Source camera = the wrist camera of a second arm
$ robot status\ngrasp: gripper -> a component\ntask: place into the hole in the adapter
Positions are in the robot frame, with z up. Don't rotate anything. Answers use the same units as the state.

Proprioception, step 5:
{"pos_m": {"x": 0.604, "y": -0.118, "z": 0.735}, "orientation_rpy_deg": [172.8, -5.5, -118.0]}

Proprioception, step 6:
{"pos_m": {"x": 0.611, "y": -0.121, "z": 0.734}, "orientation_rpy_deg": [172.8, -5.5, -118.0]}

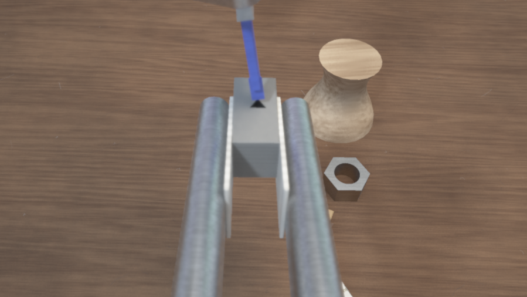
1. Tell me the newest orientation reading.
[172.8, -5.5, -118.0]
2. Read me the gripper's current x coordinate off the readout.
0.611
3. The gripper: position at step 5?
{"x": 0.604, "y": -0.118, "z": 0.735}
